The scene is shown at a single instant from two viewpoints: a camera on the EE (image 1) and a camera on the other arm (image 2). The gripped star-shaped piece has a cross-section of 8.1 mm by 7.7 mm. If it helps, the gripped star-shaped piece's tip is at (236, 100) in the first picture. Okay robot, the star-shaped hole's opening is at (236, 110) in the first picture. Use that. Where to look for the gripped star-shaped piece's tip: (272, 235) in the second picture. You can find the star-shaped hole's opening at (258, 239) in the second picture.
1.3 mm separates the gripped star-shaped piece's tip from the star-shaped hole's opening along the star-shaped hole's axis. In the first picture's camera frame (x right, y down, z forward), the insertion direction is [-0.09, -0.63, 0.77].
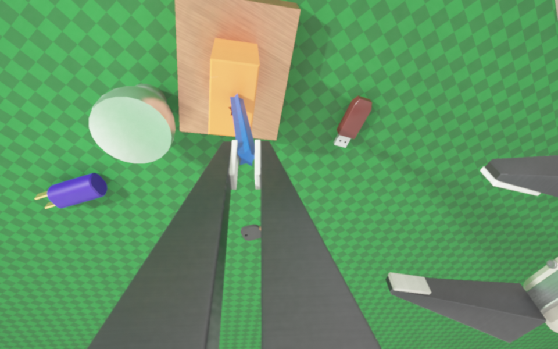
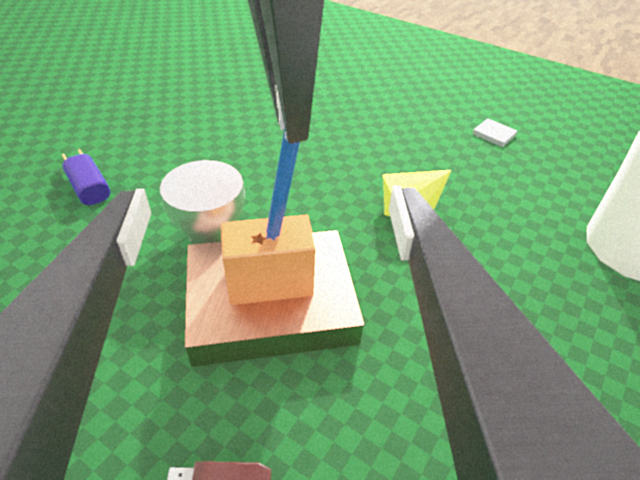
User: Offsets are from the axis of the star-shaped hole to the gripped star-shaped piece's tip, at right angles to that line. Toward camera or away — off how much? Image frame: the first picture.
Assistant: 7.6 mm toward the camera.

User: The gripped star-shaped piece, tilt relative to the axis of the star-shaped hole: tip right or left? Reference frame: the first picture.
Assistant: left

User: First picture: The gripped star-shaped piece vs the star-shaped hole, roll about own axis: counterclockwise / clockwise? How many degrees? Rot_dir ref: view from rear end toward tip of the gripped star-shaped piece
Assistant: 5° clockwise

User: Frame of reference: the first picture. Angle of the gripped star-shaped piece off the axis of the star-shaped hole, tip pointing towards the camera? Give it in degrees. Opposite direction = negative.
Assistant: -9

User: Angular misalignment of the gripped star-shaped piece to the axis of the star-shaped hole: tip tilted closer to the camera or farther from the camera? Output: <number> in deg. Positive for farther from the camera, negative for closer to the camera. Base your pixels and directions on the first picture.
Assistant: +9
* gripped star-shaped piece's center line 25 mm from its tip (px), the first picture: (238, 113)
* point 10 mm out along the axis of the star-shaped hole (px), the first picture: (235, 117)
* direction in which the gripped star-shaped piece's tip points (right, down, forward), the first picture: [-0.17, -0.50, 0.85]
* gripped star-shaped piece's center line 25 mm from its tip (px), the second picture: (278, 202)
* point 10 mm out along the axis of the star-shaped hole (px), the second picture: (257, 225)
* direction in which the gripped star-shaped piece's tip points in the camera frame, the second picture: [-0.20, 0.67, 0.71]
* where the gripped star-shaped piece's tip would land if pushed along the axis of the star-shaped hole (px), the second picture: (272, 237)
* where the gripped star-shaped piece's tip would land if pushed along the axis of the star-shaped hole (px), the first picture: (236, 99)
